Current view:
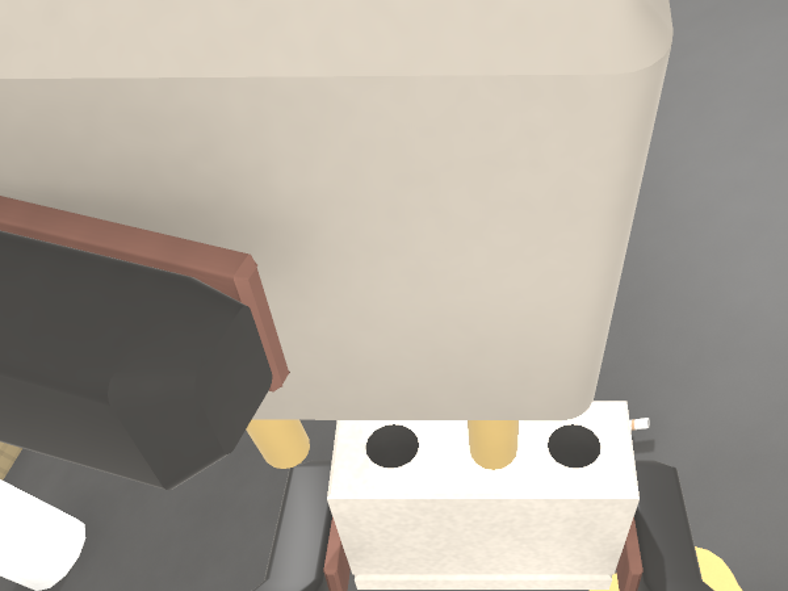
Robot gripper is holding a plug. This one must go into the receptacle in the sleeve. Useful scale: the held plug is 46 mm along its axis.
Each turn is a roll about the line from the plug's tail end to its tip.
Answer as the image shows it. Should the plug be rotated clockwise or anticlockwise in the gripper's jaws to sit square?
clockwise

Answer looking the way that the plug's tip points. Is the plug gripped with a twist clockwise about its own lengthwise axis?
no
